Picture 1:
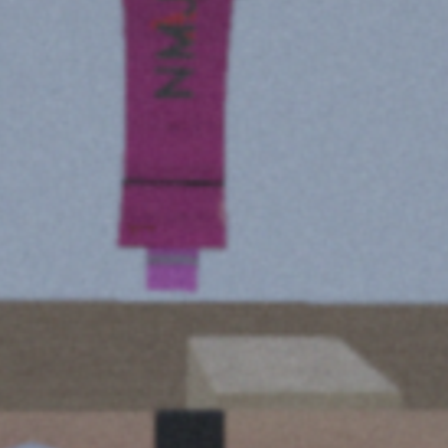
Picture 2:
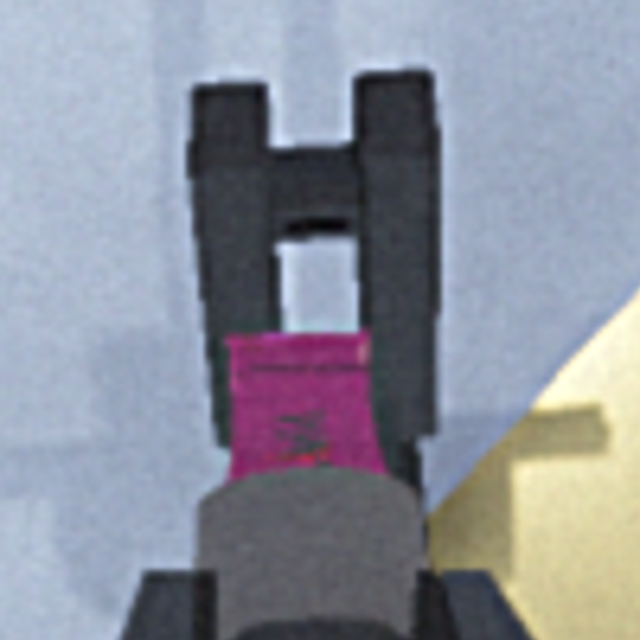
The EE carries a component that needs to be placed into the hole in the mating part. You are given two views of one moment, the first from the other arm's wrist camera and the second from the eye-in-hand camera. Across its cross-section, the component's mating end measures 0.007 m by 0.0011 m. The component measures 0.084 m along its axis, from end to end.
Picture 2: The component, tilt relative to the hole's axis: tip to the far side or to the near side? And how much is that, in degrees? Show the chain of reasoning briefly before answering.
If it were straight, the component would be seen about 23° from end-on
It's seen about 23° from end-on
Its rear end leans 23 - 23 = 0°
Answer: 0 degrees
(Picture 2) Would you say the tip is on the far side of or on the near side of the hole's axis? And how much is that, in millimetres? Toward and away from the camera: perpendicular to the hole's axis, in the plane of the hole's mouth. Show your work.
Picture 2: tip at (297, 337), hole at (316, 224)
Picture 1: tip at (171, 291), hole at (189, 410)
Let g be the gap along the axis, d the offset away from picture 2's camera, and s the offset to the right in picture 2
s ≈ -2.4 mm
In picture 2 it looks 11.6 mm out along the axis: 0.33 g + 0.94 d + 0.02 s = 11.6
In picture 1 it looks 15.8 mm out along the axis: 0.99 g - 0.11 d = 15.8
Solving: g = 16.7 mm, d = 6.5 mm
Answer: far side, 6.5 mm
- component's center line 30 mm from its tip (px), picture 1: (177, 57)
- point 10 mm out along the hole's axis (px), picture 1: (190, 339)
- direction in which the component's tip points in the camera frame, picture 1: [-0.03, 0.99, 0.13]
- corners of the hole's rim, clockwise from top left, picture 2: (284, 220), (348, 216), (349, 228), (284, 232)
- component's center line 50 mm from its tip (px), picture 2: (310, 571)
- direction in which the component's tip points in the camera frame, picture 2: [0.03, -0.56, 0.83]
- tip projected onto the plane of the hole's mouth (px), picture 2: (296, 280)
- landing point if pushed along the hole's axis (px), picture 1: (170, 415)
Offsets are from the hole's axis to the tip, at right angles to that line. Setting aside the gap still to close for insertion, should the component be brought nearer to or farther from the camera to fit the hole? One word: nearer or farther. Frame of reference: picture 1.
farther
